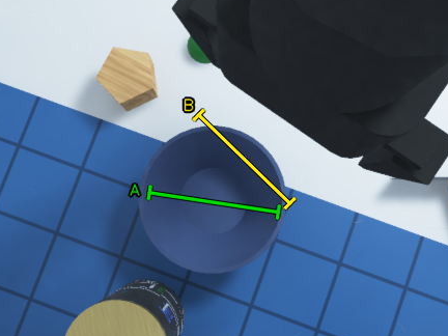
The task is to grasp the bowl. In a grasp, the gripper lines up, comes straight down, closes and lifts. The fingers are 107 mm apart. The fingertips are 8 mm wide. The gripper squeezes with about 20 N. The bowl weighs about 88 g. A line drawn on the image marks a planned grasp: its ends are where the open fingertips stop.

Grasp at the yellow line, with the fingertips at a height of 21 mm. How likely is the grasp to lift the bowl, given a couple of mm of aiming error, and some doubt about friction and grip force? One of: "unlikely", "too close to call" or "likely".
unlikely
